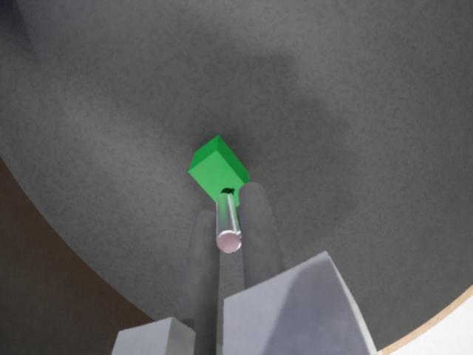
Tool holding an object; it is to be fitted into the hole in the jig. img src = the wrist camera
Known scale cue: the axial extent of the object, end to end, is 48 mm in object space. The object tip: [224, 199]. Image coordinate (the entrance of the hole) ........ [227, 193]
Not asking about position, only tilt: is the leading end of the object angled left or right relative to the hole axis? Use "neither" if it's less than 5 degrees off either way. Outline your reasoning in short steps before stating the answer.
Leading end at [224, 199]
30 mm back along its center line: [226, 221]
If it were straight, that would be at [224, 238]
The difference has a component of 2.6 px right
At about 2.72 px/mm, that's 2.6 / 2.72 = 1.0 mm
Its back end leans asin(1.0 / 30) = 2° that way, so its leading end points left
=> neither

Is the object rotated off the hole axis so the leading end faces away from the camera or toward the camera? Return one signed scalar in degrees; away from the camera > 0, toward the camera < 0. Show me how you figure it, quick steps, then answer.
If it were straight, the object would be seen about 29° from end-on
It's seen about 15° from end-on
Its back end leans 29 - 15 = 14° toward the camera, so its leading end points away from the camera
=> 14

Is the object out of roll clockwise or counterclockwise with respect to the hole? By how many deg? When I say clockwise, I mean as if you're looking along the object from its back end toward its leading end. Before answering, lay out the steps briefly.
Across its leading end, its midline runs from [217, 204] to [231, 195]
Matched to the hole, that would run from [217, 205] to [230, 194]
So it's rolled about 2° clockwise
=> Clockwise, 2 degrees

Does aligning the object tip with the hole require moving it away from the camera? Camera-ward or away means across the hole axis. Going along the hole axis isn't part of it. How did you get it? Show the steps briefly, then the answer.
Leading end at [224, 199], hole at [227, 193]
Gap along the axis ≈ 21.1 mm
Pushed straight in, it lands at [224, 181]
Its miss has a component of 12.1 px toward the camera
Scale that way ≈ 1.57 px/mm
Offset = 12.1 / 1.57 = 7.7 mm
=> Yes
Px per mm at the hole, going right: 1.7
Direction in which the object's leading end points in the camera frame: [-0.06, -0.16, 0.99]
